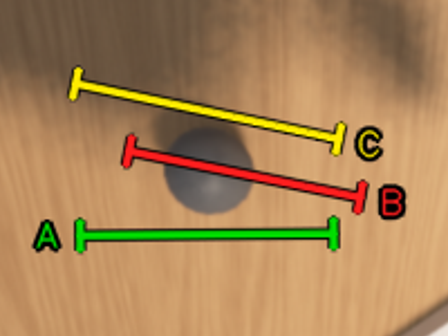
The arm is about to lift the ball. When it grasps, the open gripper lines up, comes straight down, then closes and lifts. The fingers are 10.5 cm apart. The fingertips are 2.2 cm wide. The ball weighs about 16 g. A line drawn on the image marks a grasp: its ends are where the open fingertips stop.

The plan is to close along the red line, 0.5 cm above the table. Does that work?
Yes.
